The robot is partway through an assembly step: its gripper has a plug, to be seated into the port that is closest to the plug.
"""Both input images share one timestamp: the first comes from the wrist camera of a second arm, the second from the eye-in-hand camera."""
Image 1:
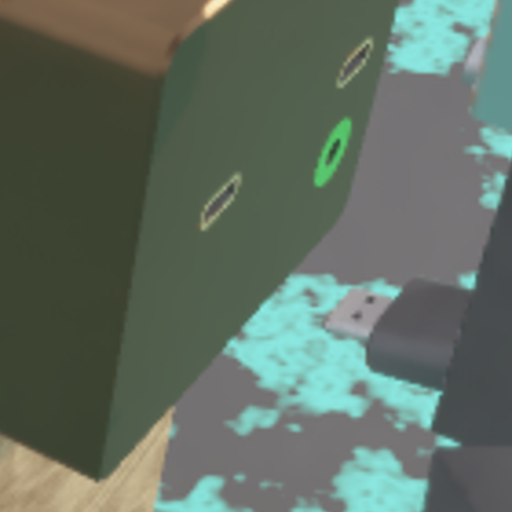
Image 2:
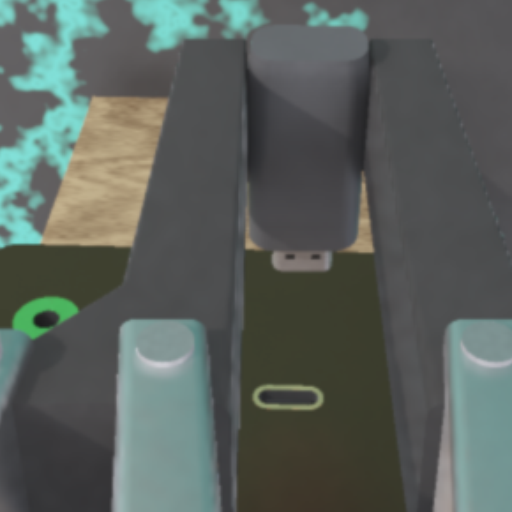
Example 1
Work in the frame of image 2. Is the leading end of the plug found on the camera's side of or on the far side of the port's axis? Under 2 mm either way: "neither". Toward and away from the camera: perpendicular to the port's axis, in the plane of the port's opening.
far side

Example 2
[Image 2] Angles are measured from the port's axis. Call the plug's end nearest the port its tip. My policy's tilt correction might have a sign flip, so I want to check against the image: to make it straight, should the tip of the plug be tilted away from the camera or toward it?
The tip should be tilted toward the camera.

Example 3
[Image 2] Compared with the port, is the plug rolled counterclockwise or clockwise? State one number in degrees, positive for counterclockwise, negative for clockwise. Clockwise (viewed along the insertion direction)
2
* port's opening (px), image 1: (219, 201)
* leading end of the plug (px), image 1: (338, 309)
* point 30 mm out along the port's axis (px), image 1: (441, 292)
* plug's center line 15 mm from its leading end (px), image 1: (454, 339)
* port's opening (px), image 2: (288, 397)
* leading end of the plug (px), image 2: (302, 265)
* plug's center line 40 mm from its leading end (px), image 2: (309, 47)
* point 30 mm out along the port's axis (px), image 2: (289, 233)
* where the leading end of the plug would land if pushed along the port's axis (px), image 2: (300, 362)
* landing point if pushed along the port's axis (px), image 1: (204, 252)

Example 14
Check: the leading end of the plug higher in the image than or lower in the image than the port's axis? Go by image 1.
lower
